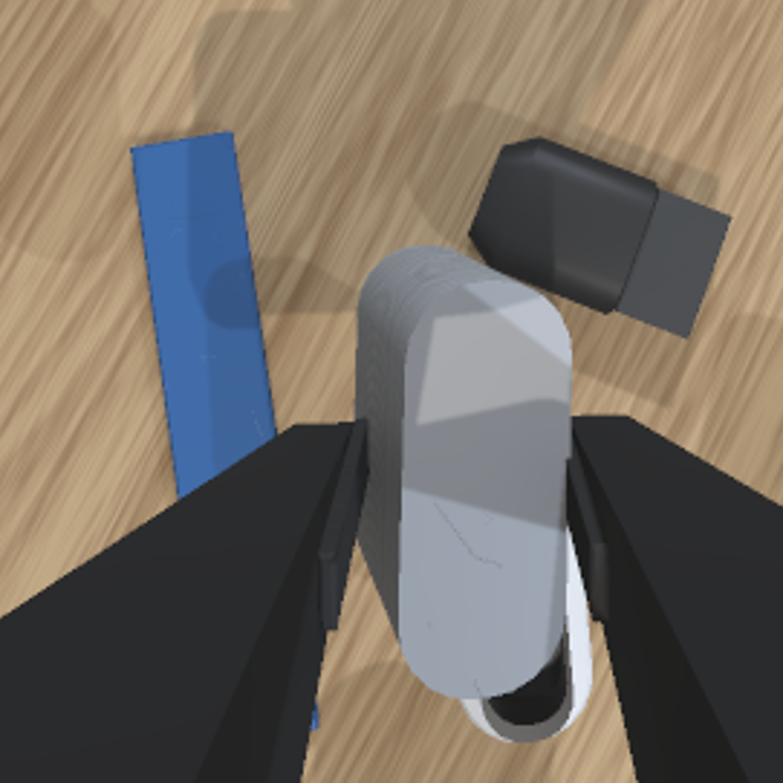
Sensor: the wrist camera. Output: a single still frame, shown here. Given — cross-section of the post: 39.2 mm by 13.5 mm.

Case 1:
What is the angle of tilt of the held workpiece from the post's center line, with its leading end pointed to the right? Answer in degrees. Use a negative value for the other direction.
-14

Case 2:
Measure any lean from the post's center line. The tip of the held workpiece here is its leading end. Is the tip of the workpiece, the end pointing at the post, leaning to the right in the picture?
No

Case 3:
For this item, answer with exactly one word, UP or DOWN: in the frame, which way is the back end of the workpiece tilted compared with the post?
DOWN

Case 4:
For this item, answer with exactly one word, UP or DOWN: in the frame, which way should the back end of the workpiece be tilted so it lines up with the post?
UP

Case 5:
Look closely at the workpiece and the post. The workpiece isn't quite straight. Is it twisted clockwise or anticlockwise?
clockwise

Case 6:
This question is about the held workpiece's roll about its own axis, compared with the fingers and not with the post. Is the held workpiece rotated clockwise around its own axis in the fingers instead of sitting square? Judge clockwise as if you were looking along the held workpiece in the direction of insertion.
yes

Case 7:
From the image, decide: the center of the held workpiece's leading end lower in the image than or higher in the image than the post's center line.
higher

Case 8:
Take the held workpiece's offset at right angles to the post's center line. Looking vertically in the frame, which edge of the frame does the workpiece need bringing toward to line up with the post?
The bottom edge

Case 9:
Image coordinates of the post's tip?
[519, 600]

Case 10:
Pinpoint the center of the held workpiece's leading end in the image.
[421, 407]

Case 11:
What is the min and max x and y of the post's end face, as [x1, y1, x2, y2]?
[466, 463, 573, 742]

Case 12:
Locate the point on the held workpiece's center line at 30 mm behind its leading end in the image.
[477, 476]

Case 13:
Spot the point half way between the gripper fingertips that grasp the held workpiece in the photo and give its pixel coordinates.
[461, 442]

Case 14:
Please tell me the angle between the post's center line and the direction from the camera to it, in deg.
18°

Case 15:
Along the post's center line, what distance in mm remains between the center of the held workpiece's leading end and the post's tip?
15.1 mm

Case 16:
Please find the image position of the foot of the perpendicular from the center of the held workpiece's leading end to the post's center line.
[525, 638]

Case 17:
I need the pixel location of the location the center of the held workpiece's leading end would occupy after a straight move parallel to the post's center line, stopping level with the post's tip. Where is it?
[424, 391]
